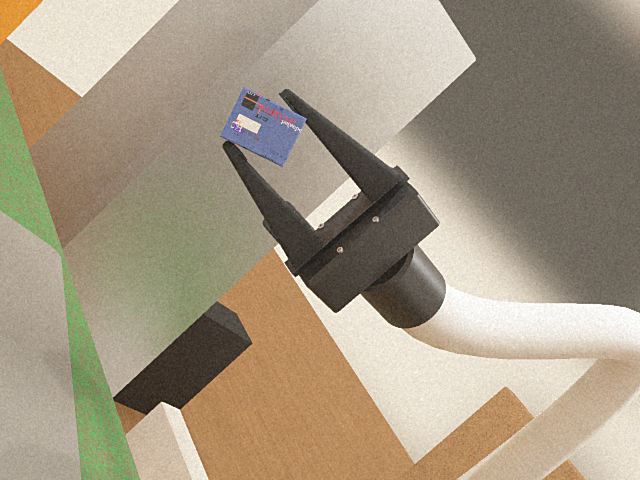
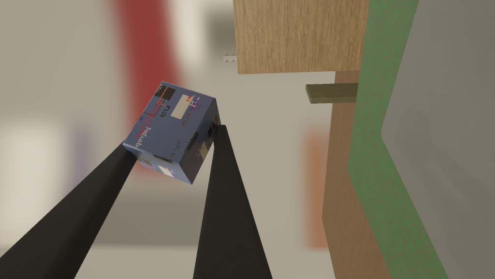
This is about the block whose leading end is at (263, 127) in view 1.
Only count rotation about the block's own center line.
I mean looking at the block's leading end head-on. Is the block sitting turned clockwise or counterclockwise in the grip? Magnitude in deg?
counterclockwise, 23°

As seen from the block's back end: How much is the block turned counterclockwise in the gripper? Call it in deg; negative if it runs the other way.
-23

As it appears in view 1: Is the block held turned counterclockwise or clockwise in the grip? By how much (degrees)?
counterclockwise, 23°

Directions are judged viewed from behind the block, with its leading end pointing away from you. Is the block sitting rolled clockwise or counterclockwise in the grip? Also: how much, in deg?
clockwise, 23°

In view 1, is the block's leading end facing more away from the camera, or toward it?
toward
